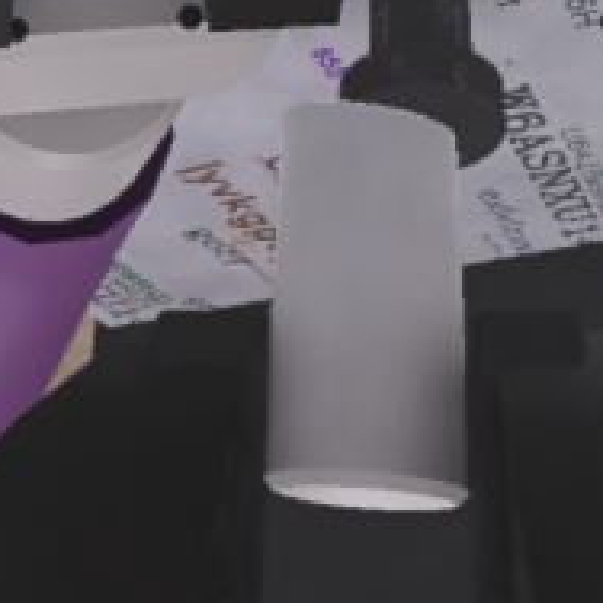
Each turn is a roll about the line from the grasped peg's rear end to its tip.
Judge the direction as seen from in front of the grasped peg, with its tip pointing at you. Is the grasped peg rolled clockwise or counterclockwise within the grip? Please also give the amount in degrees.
13° counterclockwise
